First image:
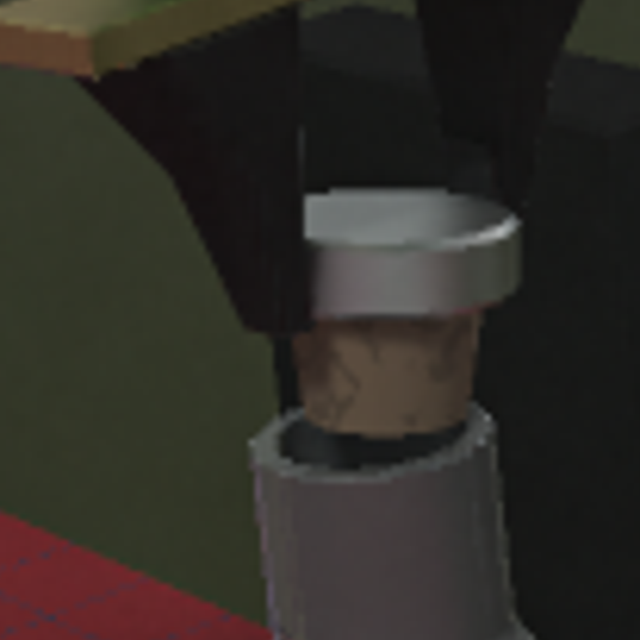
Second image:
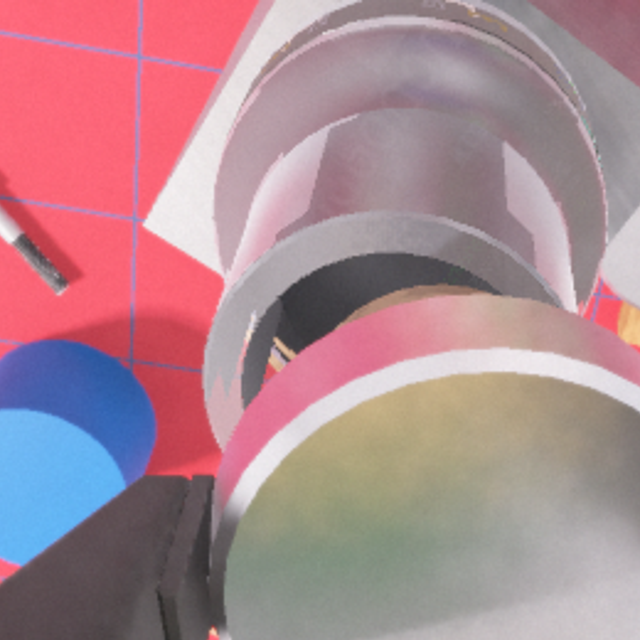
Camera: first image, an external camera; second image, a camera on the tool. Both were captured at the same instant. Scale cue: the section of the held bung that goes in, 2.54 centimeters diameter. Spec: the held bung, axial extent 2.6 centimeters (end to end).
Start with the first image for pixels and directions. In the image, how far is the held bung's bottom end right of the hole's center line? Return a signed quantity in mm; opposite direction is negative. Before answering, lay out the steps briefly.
Leading end at (386, 413), hole at (371, 433)
Gap along the axis ≈ 1.5 mm
Pushed straight in, it lands at (387, 424)
Its miss has a component of 17.3 px right
Scale that way ≈ 7.57 px/mm
Offset = 17.3 / 7.57 = 2.3 mm
Answer: +2.3

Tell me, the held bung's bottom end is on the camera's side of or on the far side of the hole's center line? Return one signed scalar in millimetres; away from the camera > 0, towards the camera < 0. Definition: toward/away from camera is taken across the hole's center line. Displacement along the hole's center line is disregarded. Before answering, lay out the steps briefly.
The first image: leading end at (386, 413), hole at (371, 433)
The second image: leading end at (434, 407), hole at (395, 398)
Let g be the gap along the axis, d the offset away from the first image's camera, and s the offset to the right in the first image
s ≈ 2.3 mm
In the first image it looks 2.3 mm out along the axis: 0.94 g + 0.34 d = 2.3
In the second image it looks 0.4 mm out along the axis: 0.48 g - 0.68 d + 0.55 s = 0.4
Solving: g = 1.6 mm, d = 2.4 mm
Answer: +2.4

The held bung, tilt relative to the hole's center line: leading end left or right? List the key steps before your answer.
Leading end at (386, 413)
20 mm back along its center line: (384, 262)
If it were straight, that would be at (370, 267)
The difference has a component of 14.3 px right
At about 7.59 px/mm, that's 14.3 / 7.59 = 1.9 mm
Its tail end leans asin(1.9 / 20) = 5° that way, so its leading end points left
Answer: Left

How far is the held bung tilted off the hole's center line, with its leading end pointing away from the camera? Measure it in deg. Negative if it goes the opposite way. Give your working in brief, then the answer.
If it were straight, the held bung would be seen about 70° from end-on
It's seen about 75° from end-on
Its tail end leans 75 - 70 = 5° away from the camera, so its leading end points towards the camera
Answer: -5
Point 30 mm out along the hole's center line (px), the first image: (346, 211)
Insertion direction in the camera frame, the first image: [0.11, 0.98, 0.14]
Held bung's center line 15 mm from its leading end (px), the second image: (456, 505)
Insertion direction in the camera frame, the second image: [0.00, -0.59, 0.80]
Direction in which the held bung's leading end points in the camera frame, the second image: [-0.13, -0.59, 0.80]
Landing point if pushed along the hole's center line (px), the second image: (434, 398)

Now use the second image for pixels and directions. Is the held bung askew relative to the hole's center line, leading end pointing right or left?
Left

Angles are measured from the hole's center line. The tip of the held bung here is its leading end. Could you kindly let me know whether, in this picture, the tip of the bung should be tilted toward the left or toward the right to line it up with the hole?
The tip should be tilted toward the right.

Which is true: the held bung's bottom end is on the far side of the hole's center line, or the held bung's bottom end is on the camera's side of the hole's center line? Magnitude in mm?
0.3 mm to the camera's side
